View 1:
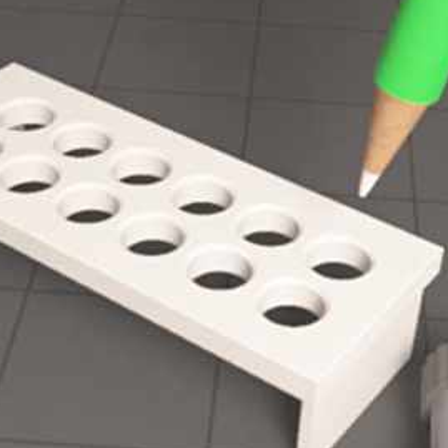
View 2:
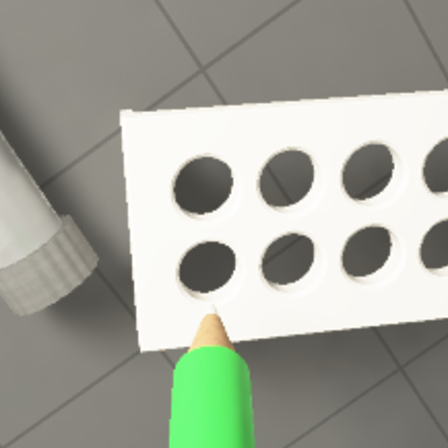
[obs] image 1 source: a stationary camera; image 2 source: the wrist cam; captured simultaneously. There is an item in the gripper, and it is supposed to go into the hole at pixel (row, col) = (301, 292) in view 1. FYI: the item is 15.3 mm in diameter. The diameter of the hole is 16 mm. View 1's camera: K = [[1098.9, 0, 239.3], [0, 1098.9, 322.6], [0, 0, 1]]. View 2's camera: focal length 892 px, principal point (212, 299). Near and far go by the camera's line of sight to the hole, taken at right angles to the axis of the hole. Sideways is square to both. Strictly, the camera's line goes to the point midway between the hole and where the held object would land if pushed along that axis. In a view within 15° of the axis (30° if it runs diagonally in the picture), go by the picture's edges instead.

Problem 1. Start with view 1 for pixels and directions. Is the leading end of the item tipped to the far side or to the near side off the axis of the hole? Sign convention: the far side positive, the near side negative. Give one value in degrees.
-2

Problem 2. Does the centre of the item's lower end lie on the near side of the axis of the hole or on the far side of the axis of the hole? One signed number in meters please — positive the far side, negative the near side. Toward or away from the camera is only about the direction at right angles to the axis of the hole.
0.0180

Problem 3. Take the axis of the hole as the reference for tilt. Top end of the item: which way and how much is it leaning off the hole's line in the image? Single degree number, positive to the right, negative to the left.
12°
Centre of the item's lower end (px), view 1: (361, 194)
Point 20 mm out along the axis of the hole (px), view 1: (298, 234)
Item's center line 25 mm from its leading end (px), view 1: (398, 105)
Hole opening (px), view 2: (207, 190)
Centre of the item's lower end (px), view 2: (211, 306)
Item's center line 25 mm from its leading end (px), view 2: (211, 363)
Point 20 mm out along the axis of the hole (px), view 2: (222, 210)
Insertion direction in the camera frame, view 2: [-0.17, -0.34, 0.92]
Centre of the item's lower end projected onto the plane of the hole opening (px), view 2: (197, 278)
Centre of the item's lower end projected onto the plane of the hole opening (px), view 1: (353, 260)
